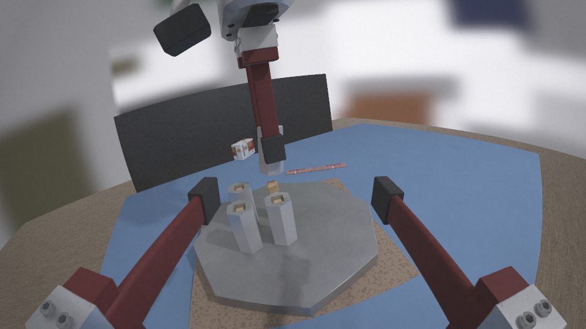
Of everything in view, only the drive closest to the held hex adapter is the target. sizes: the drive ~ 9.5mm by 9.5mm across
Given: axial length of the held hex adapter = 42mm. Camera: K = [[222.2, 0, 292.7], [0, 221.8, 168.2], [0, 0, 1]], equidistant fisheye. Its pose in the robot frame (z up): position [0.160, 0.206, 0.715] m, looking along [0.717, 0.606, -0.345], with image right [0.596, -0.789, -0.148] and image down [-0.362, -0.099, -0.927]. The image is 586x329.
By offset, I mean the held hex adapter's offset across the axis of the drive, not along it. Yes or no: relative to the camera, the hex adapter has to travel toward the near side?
Yes
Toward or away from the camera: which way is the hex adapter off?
Away from the camera
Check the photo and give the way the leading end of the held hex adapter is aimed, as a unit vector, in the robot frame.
[-0.11, 0.09, -0.99]
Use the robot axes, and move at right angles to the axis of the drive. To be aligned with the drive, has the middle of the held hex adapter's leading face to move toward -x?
yes
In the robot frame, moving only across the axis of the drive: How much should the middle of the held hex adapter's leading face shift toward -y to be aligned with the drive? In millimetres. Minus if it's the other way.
1.8
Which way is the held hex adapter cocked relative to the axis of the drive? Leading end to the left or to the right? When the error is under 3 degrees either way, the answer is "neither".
left
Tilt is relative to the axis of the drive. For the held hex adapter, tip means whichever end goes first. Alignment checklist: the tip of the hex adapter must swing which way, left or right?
right
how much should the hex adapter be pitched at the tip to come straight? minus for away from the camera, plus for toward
-6°
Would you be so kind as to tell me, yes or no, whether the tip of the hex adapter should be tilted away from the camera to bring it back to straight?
Yes
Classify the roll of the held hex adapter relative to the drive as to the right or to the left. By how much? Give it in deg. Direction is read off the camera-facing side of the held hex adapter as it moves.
24 degrees left
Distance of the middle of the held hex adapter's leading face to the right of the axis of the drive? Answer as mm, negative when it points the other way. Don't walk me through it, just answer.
1.9
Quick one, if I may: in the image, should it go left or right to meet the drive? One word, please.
left
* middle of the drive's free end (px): (271, 182)
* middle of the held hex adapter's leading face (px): (271, 171)
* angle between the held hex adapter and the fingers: 10 degrees
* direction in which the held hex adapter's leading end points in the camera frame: [0.01, 0.95, 0.31]
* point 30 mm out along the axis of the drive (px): (265, 152)
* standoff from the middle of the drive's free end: 8.4 mm
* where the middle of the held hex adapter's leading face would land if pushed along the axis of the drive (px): (273, 179)
